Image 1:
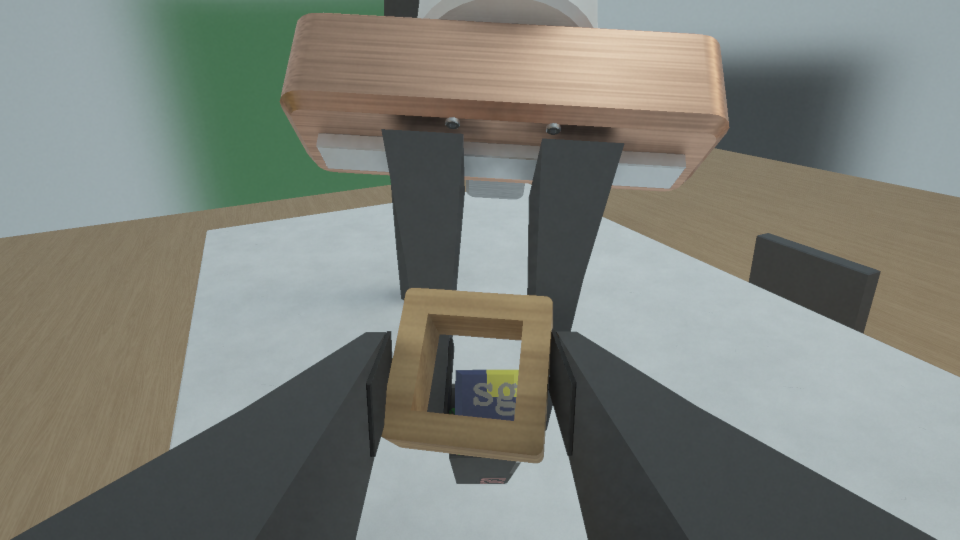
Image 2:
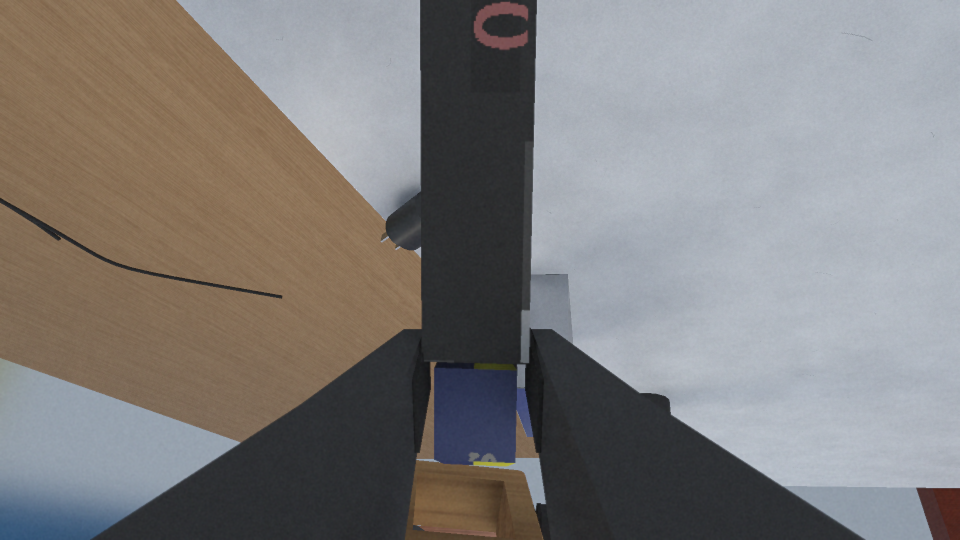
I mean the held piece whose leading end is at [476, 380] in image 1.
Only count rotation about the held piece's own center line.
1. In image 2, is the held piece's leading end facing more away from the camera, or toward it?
toward
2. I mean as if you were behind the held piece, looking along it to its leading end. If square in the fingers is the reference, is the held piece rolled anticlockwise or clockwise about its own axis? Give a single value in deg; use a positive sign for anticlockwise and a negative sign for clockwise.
-7.6
